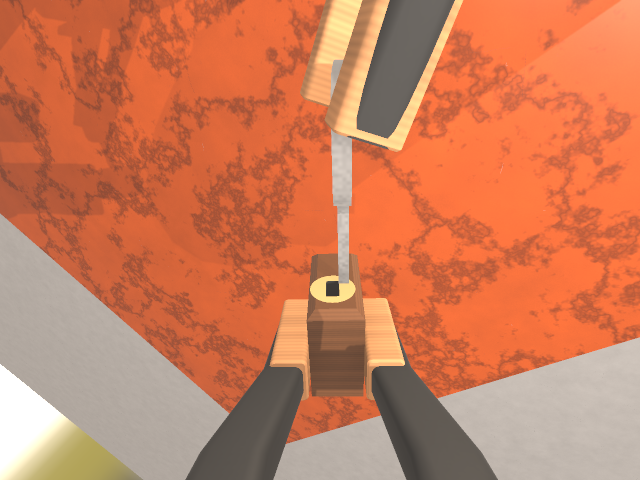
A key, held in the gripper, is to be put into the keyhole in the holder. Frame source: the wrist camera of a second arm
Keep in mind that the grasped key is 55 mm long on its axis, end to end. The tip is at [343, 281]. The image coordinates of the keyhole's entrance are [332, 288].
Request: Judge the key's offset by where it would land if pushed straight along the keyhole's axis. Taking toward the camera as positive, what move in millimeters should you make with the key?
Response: 3.0 mm
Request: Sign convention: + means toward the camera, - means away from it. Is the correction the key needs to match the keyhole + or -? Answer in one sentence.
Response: The correction is +.
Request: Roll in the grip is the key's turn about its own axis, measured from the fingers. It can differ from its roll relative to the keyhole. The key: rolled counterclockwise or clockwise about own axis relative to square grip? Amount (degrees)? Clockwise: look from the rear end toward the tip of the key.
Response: 13 degrees clockwise
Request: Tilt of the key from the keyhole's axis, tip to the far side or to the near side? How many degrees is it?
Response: 4 degrees to the far side
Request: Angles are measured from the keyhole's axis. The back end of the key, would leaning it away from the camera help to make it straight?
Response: Yes
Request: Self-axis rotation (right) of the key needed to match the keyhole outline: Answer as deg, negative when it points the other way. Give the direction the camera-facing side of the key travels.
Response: 2
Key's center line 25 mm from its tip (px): [343, 199]
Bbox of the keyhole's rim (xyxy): [326, 281, 339, 296]
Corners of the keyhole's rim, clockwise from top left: [326, 281], [338, 281], [339, 296], [326, 296]
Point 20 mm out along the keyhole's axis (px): [330, 221]
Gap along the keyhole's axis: 0.2 mm
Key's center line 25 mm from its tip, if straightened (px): [343, 196]
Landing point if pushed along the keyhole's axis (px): [343, 281]
